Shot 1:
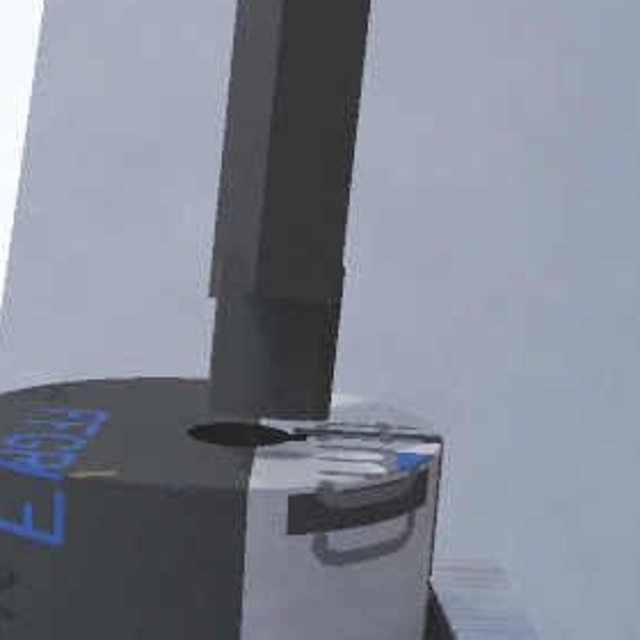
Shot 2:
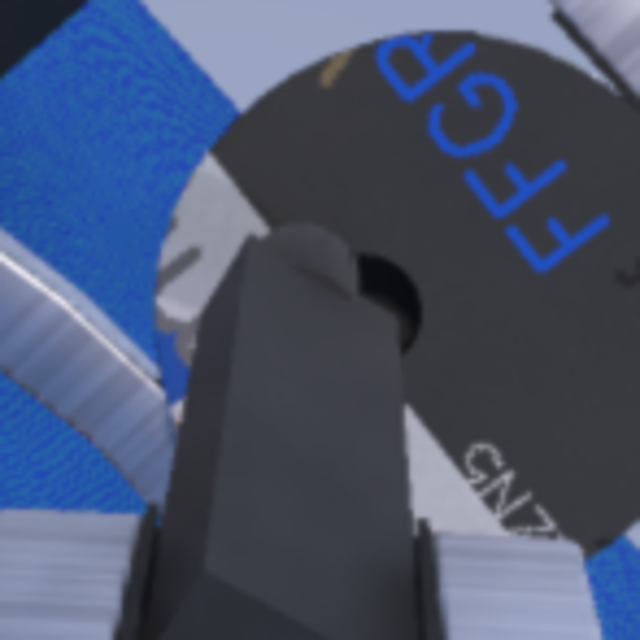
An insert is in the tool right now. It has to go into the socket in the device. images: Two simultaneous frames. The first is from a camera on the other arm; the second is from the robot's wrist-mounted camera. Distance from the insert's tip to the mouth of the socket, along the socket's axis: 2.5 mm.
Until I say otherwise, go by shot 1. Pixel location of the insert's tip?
(258, 416)

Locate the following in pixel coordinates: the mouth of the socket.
(239, 434)

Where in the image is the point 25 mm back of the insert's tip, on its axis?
(293, 69)

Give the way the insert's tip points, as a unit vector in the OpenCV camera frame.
[-0.09, 0.99, 0.10]

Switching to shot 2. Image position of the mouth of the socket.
(362, 312)

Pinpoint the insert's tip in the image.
(300, 278)

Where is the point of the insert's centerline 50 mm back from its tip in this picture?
(284, 565)

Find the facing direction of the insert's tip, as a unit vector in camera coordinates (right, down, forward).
[0.04, -0.33, 0.94]

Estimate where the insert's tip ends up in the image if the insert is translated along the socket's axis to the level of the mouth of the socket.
(303, 274)

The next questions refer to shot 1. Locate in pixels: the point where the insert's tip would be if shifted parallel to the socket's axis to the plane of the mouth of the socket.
(256, 449)

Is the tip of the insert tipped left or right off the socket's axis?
Left

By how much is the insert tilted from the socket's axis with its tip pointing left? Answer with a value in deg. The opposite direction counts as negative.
3

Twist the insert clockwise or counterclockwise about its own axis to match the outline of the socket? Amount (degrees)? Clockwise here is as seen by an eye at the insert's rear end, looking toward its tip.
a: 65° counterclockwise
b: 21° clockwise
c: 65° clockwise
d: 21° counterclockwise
b

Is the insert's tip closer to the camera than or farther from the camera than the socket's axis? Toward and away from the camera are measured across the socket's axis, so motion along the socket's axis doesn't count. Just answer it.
Closer

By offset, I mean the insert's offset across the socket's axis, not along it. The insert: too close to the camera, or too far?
Too close

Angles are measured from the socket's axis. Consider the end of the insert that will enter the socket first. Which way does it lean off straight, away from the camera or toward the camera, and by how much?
Toward the camera, 10°

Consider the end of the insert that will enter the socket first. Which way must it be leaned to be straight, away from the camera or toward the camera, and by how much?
Away from the camera, 10°

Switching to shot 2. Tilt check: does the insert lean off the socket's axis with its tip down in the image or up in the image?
Up

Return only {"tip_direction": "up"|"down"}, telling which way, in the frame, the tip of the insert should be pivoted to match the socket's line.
{"tip_direction": "down"}

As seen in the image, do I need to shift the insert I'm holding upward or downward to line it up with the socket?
downward

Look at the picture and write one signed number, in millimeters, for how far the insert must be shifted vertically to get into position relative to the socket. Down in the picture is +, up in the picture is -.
+2.6 mm
